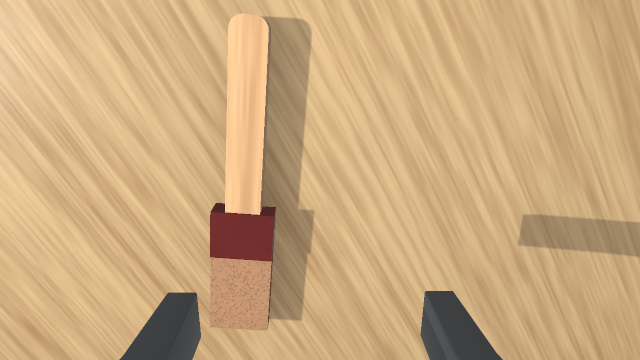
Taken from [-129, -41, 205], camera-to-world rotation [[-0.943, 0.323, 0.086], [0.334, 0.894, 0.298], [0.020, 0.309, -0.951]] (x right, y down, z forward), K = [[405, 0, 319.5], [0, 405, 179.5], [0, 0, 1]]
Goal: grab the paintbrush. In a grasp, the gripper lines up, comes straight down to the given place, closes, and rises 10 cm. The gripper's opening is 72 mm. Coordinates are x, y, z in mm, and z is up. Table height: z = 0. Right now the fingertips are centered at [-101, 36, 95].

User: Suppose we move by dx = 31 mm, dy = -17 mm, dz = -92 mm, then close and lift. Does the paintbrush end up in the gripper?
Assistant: Yes

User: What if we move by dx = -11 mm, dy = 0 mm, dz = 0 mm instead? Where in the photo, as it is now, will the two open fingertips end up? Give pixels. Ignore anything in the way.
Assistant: [230, 305] and [455, 304]

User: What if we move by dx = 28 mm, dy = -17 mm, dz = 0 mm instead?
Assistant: [92, 298] and [322, 296]
